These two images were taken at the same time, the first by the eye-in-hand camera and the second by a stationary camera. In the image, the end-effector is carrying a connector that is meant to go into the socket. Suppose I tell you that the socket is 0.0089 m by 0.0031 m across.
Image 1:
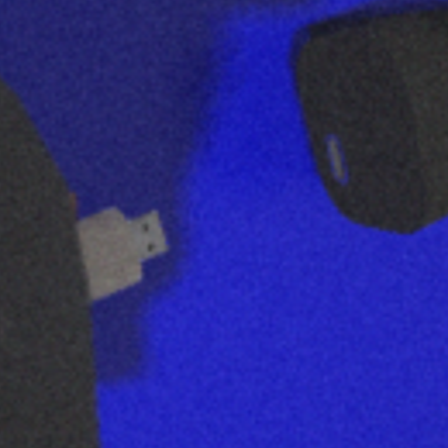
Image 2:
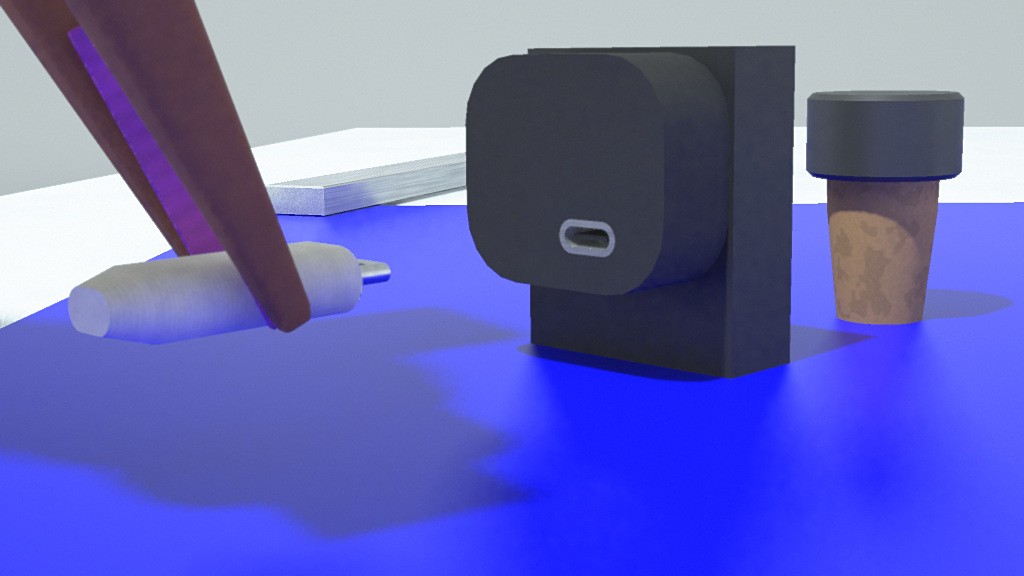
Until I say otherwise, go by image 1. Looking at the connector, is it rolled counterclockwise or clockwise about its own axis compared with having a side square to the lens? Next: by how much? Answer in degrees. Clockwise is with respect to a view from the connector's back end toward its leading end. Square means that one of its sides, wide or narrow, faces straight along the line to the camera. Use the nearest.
Hard to tell from this view: probably between 39° clockwise and 3° clockwise. A closer look or another angle would help.
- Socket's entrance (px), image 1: [337, 159]
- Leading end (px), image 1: [161, 230]
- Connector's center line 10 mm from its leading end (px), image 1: [113, 249]
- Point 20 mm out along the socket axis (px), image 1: [257, 191]
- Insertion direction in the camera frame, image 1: [0.85, -0.34, 0.39]
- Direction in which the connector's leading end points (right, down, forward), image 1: [0.85, -0.34, 0.39]
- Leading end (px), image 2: [370, 269]
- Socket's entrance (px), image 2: [586, 237]
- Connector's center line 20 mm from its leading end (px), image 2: [242, 288]
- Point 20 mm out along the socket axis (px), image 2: [490, 252]
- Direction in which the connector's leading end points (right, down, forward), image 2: [0.70, -0.12, 0.70]
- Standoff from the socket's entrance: 42 mm
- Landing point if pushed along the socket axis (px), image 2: [587, 238]
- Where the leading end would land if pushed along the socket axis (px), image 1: [337, 159]
